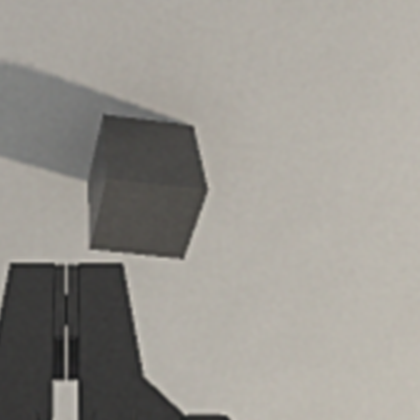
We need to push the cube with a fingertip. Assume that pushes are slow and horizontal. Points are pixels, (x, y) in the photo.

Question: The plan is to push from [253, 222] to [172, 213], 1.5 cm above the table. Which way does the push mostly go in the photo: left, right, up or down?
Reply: left

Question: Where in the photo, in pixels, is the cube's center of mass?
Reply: [142, 185]

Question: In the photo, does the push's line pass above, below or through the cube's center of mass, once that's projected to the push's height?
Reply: Below it

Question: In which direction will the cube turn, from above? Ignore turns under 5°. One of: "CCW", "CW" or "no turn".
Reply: CW
